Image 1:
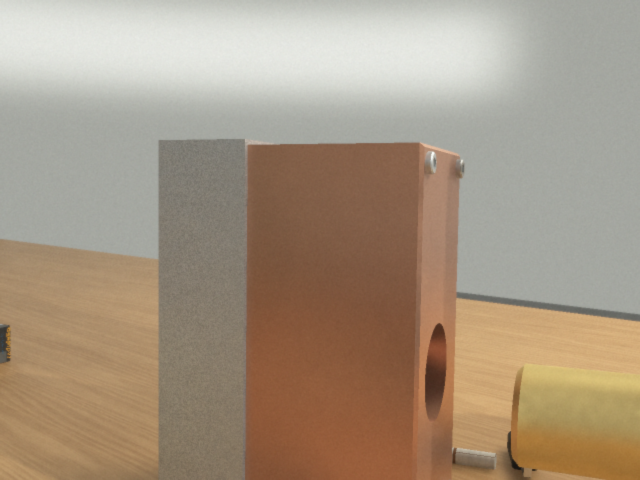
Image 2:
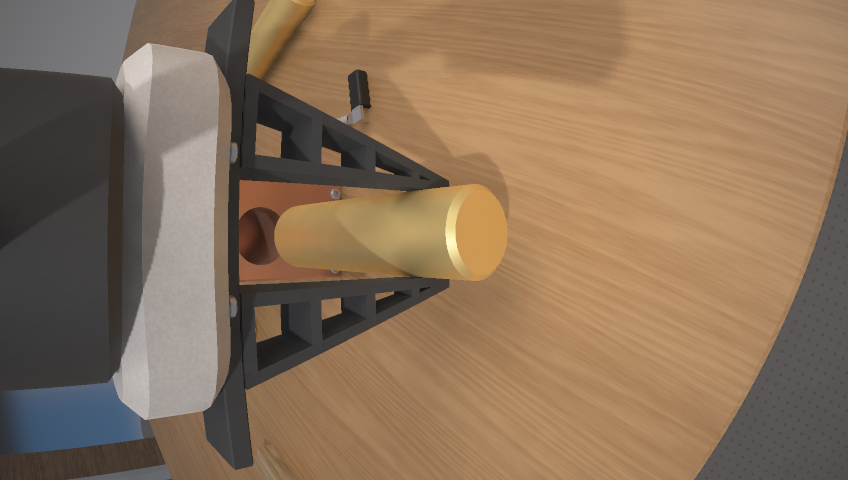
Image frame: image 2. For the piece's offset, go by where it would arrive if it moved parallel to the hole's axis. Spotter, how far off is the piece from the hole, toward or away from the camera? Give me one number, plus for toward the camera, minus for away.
-9.9 mm

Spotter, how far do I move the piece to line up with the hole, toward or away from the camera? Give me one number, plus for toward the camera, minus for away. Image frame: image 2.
+9.9 mm
